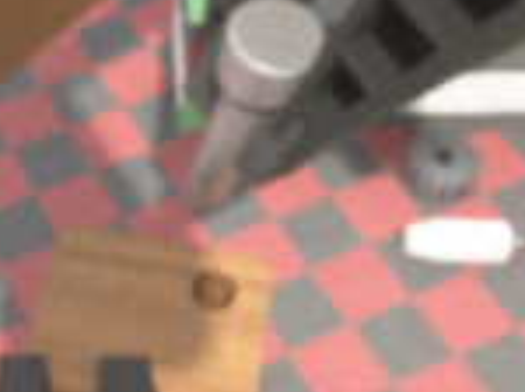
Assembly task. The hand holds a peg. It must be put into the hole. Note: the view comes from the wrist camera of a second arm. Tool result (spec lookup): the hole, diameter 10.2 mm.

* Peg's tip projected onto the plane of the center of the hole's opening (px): (185, 303)
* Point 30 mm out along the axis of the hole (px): (232, 209)
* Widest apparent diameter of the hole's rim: 46 px
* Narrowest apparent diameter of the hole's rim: 39 px
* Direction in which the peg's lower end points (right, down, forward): [-0.05, 0.36, 0.93]

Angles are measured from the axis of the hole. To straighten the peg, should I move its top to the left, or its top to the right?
Top to the left

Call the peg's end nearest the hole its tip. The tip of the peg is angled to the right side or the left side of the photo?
It is angled to the left side.
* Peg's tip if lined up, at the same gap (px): (239, 175)
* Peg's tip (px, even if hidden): (204, 190)
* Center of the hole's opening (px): (214, 290)
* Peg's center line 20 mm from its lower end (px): (231, 131)

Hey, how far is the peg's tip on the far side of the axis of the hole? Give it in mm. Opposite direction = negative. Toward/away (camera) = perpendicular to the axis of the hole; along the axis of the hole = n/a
-5

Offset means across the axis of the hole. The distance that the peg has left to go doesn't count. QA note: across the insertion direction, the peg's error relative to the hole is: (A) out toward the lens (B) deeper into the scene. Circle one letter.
A
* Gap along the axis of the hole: 41 mm

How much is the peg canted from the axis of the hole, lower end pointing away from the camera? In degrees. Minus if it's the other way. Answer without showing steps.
+8

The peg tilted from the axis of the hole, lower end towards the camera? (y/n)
No
